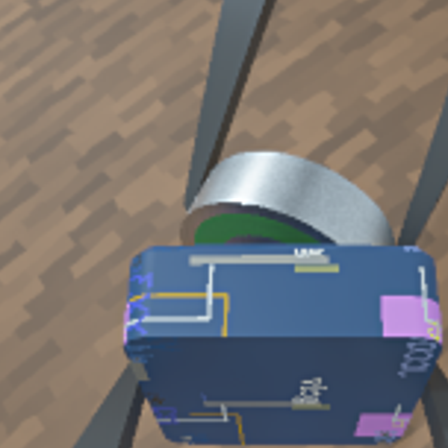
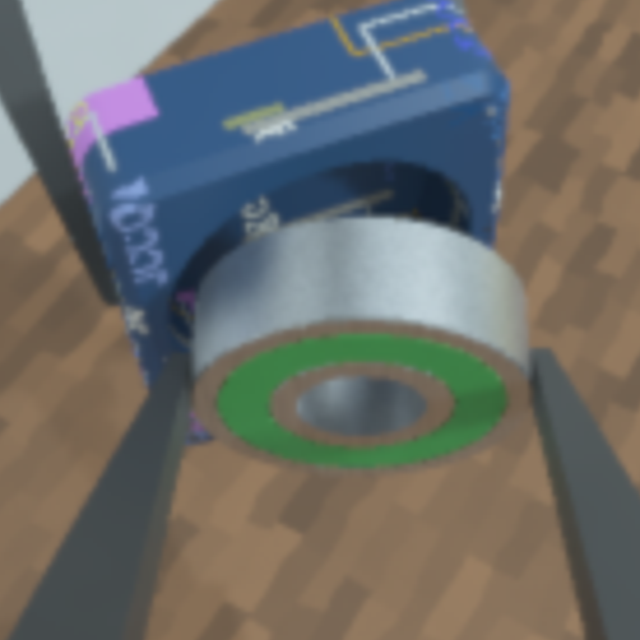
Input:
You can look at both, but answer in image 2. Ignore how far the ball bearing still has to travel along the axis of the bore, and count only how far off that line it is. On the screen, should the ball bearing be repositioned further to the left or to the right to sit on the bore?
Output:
It should be repositioned further to the left.
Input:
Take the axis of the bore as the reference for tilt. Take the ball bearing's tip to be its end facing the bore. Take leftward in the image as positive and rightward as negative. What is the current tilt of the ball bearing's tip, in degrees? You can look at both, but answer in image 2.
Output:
-22°
